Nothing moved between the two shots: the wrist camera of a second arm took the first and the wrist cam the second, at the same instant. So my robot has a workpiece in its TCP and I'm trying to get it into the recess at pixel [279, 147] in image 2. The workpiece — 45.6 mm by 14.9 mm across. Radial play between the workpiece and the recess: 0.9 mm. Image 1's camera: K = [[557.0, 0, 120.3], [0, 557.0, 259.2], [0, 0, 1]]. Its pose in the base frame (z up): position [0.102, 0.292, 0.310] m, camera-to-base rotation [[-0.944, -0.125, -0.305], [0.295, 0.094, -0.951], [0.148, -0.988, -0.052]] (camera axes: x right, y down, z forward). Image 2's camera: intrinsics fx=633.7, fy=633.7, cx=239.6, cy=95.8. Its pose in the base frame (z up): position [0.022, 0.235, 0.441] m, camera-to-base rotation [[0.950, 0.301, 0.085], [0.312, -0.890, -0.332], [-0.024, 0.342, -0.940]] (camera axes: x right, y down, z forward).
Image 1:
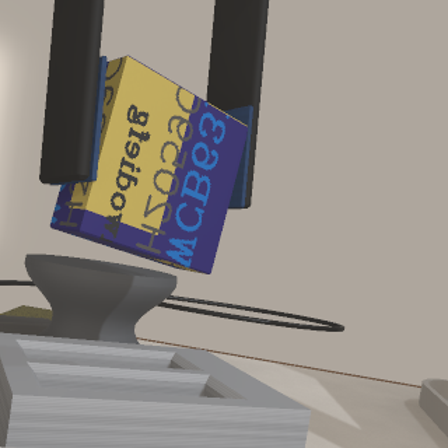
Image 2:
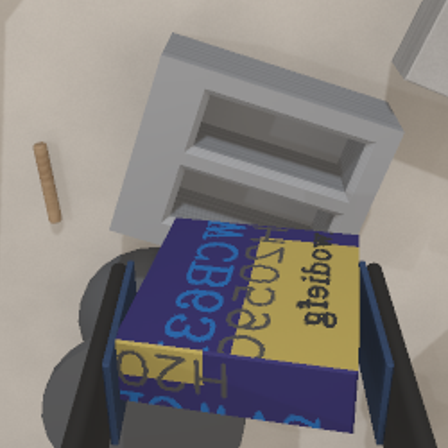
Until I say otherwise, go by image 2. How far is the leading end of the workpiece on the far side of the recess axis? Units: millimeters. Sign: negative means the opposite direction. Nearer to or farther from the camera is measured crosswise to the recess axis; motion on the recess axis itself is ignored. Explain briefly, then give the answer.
Image 2: leading end at (265, 250), recess at (279, 147)
Image 1: leading end at (133, 252), recess at (135, 380)
Let g be the gap along the axis, d the offset away from image 2's camera, and s the offset to the right in image 2
s ≈ -5.2 mm
In image 2 it looks 25.3 mm out along the axis: 0.42 g + 0.91 d + 0.03 s = 25.3
In image 1 it looks 33.3 mm out along the axis: 0.97 g + 0.19 d - 0.17 s = 33.3
Solving: g = 30.7 mm, d = 13.8 mm
Answer: +13.8
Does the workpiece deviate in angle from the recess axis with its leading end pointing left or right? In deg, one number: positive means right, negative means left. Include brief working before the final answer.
Leading end at (265, 250)
30 mm back along its center line: (245, 334)
If it were straight, that would be at (267, 333)
The difference has a component of 22.3 px left
At about 4.83 px/mm, that's 22.3 / 4.83 = 4.6 mm
Its rear end leans asin(4.6 / 30) = 9° that way, so its leading end points right
Answer: +9
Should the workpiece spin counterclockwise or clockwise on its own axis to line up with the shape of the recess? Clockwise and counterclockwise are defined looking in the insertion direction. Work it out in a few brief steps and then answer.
Across its leading end, its midline runs from (179, 241) to (355, 259)
Matched to the recess, that would run from (182, 218) to (349, 283)
So it's rolled about 18° counterclockwise
Answer: Clockwise
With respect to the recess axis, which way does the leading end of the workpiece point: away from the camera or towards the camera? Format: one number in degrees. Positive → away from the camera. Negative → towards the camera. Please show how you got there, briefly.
If it were straight, the workpiece would be seen about 34° from end-on
It's seen about 35° from end-on
Its rear end leans 35 - 34 = 1° away from the camera, so its leading end points towards the camera
Answer: -1
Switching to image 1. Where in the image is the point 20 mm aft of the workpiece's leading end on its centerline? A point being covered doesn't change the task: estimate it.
(152, 181)
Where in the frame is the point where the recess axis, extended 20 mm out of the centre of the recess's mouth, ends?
(147, 301)
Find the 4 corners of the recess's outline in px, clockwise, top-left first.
(35, 364), (206, 376), (236, 396), (47, 385)
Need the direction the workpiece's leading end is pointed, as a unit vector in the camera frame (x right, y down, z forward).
[-0.26, 0.96, -0.05]
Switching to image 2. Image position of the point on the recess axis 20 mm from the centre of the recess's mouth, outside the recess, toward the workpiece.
(282, 180)
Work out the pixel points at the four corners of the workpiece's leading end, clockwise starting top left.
(178, 218), (357, 235), (353, 283), (180, 264)
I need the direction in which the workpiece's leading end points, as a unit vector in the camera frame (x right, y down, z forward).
[0.18, -0.35, 0.92]
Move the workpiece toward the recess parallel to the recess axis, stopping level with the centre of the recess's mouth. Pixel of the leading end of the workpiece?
(263, 191)
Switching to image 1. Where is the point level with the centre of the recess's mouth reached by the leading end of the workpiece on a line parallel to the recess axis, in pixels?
(117, 364)
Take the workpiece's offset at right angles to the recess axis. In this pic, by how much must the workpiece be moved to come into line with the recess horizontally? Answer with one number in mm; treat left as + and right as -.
-5.4 mm
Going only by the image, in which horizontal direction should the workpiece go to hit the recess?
Rightward
